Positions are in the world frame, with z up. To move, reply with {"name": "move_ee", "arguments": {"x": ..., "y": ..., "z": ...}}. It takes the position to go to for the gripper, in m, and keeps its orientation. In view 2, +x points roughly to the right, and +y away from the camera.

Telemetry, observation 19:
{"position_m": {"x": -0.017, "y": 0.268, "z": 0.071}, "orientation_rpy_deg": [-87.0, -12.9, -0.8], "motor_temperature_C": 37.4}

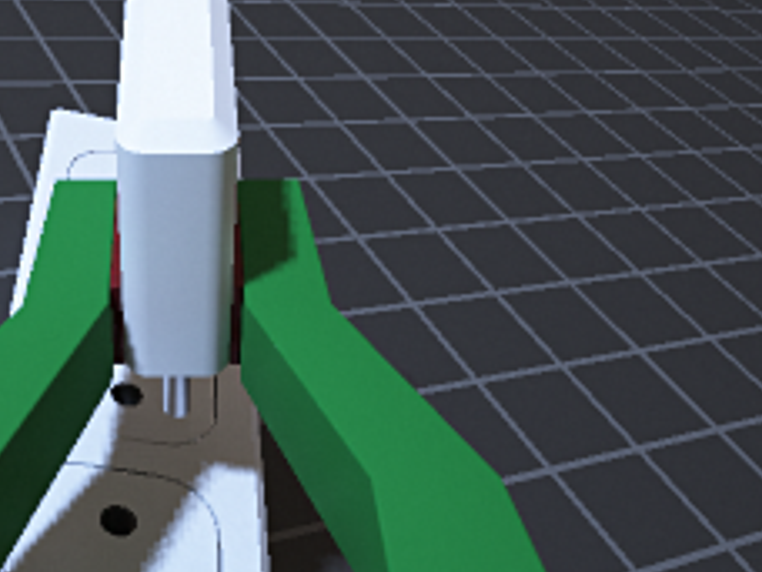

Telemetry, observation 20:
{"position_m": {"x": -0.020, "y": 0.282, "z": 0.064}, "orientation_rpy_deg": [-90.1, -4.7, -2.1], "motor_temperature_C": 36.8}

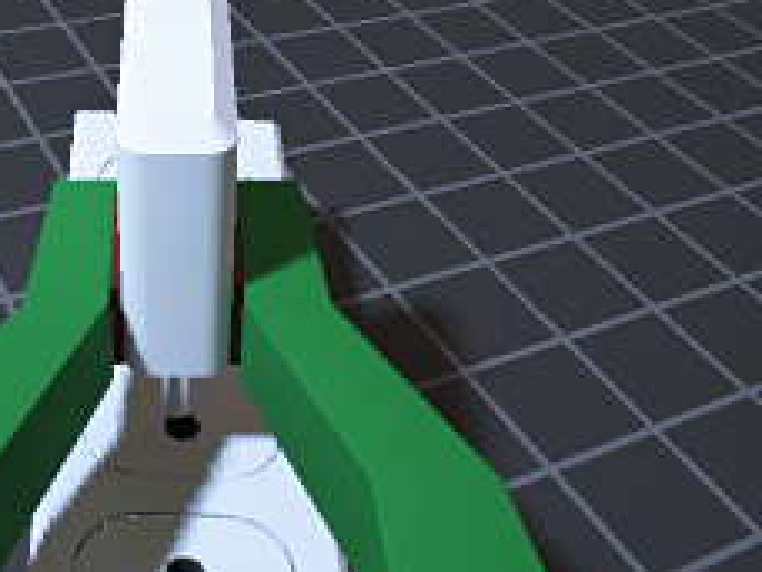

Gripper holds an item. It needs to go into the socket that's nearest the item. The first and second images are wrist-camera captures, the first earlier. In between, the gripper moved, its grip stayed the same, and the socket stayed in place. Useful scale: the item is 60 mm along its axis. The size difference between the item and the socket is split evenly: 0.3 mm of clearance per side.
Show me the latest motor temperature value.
36.8 C

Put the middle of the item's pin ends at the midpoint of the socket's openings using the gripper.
{"name": "move_ee", "arguments": {"x": -0.019, "y": 0.281, "z": 0.061}}

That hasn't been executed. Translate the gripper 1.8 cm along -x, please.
{"name": "move_ee", "arguments": {"x": -0.038, "y": 0.282, "z": 0.064}}
